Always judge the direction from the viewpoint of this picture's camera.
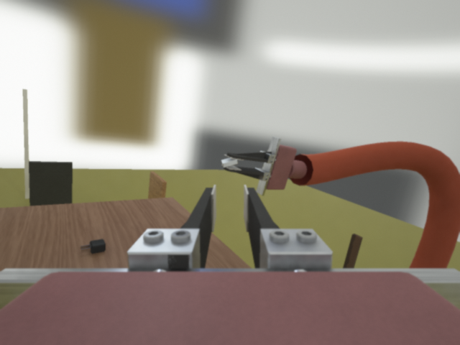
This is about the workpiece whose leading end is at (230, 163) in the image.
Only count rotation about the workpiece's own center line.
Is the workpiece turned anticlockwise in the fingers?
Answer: Yes
